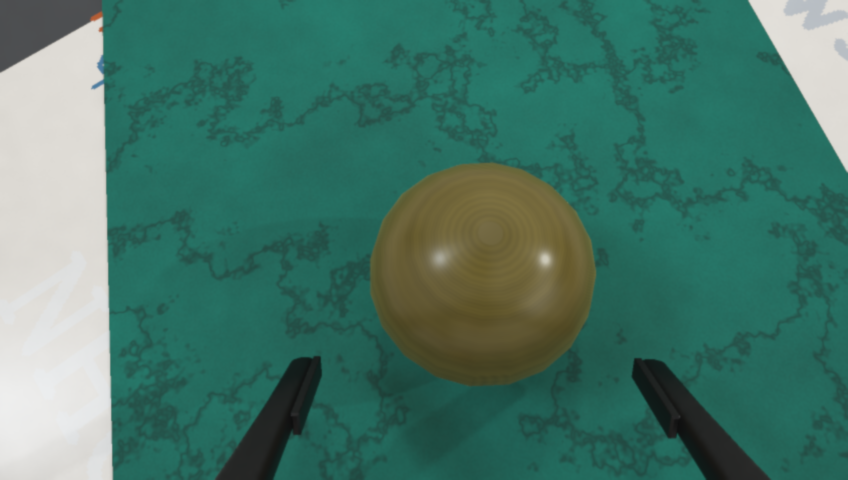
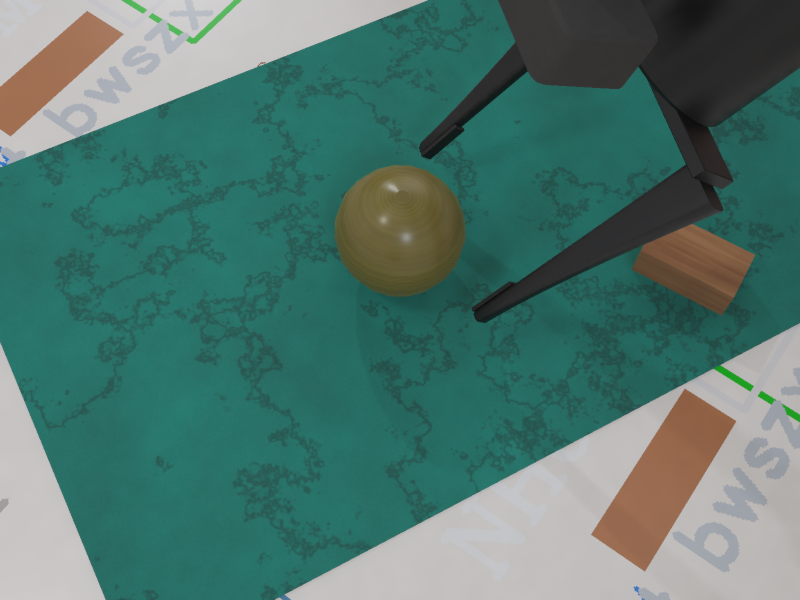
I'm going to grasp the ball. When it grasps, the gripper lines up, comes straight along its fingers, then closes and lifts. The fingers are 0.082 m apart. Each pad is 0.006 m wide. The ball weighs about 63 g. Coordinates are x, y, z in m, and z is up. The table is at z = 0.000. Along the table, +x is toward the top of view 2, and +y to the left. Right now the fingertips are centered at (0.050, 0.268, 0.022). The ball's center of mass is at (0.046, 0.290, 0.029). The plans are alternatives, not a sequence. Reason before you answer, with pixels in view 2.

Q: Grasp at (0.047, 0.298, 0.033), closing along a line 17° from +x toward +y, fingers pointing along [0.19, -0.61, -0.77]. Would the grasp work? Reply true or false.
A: Open fingertips: (358, 151) and (411, 303)
Their height above the table: 0.033 m
Way in: clear.
The fingers overlap it by 0.022 m from their tips.
Width at the pads: 0.055 m
Once gripped, the pads press on it about 20° from head-on.
Weight: about 63 g
Center of mass: (400, 231)
The pads can hold that.
Answer: true

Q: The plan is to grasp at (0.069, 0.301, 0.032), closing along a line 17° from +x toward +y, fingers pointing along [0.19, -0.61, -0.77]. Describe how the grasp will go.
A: Open fingertips: (352, 111) and (403, 257)
Their height above the table: 0.032 m
Way in: a finger hits the ball at (378, 247).
Answer: A finger hits the ball on the way in.

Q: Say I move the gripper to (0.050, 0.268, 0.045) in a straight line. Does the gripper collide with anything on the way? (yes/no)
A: Path of the gripper's tip: (449, 231) to (453, 203)
Height above the table: 0.022 m to 0.045 m
Nothing is in the way.
Answer: no

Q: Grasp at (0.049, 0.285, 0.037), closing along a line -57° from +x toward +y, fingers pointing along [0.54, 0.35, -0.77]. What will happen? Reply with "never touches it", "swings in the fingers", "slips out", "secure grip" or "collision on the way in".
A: Open fingertips: (333, 258) and (487, 175)
Their height above the table: 0.037 m
Way in: clear.
The fingers overlap it by 0.023 m from their tips.
Width at the pads: 0.056 m
Once gripped, the pads press on it about 10° from head-on.
Weight: about 63 g
Center of mass: (400, 231)
The pads can hold that.
Answer: secure grip

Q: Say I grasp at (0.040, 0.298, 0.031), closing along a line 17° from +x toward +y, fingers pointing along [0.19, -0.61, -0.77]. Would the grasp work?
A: Open fingertips: (358, 164) and (411, 318)
Their height above the table: 0.031 m
Way in: clear.
The fingers overlap it by 0.022 m from their tips.
Width at the pads: 0.054 m
Once gripped, the pads press on it about 20° from head-on.
Weight: about 63 g
Center of mass: (400, 231)
The pads can hold that.
Answer: Yes.

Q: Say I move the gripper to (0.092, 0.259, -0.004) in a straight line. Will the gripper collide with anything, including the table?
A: Path of the gripper's tip: (449, 231) to (461, 185)
Height above the table: 0.022 m to -0.004 m
After 0.039 m, a finger hits the table at (488, 269).
Answer: Yes

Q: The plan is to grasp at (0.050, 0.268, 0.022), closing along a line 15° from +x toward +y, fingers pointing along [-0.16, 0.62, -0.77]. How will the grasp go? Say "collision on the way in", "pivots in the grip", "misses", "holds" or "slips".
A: Open fingertips: (425, 158) and (475, 308)
Their height above the table: 0.022 m
Way in: clear.
The fingers overlap it by 0.012 m from their tips.
They meet a corner or a slope.
That's too steep for friction to hold.
Answer: slips

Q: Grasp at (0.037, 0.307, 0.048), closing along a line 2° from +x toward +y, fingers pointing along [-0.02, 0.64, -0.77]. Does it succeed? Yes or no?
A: Open fingertips: (360, 146) and (364, 310)
Their height above the table: 0.048 m
Way in: clear.
The fingers overlap it by 0.016 m from their tips.
They meet a corner or a slope.
That's too steep for friction to hold.
Answer: No
